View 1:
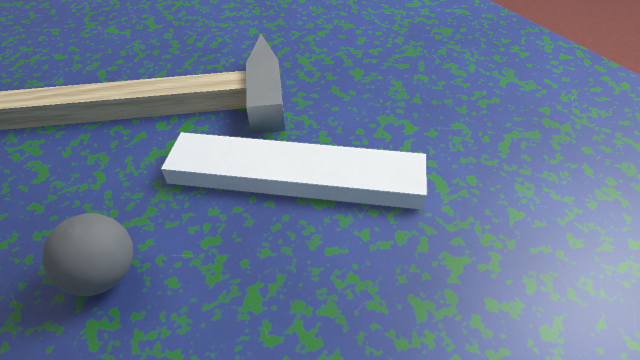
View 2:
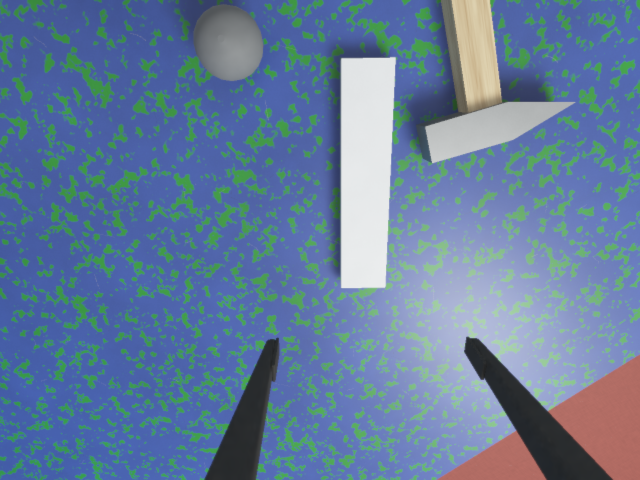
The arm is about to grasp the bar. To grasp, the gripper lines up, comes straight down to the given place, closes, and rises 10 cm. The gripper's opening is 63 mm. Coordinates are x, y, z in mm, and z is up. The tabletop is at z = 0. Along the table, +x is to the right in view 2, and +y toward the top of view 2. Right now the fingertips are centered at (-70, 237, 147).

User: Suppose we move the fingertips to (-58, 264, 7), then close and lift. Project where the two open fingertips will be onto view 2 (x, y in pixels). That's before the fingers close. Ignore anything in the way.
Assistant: (315, 185) and (410, 185)

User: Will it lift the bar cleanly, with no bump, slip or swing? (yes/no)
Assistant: yes

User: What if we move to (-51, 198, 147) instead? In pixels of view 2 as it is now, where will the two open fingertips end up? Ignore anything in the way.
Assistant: (332, 434) and (500, 433)
